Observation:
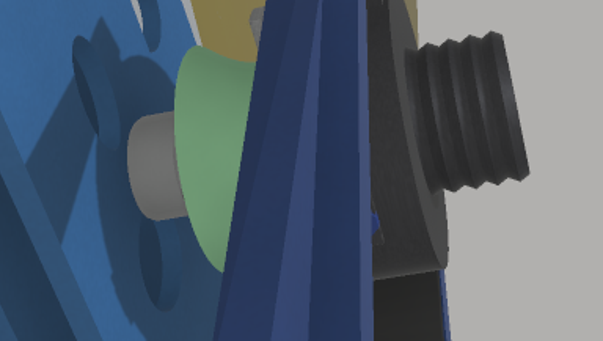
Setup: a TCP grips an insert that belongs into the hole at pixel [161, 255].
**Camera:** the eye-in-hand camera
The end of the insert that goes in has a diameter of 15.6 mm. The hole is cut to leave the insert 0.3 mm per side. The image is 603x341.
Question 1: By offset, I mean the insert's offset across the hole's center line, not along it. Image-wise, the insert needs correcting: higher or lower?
Lower
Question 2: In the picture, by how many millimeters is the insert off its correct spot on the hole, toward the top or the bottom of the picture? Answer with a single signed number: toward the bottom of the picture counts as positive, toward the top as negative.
-12.8 mm
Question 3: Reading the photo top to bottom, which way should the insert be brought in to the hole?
Toward the bottom
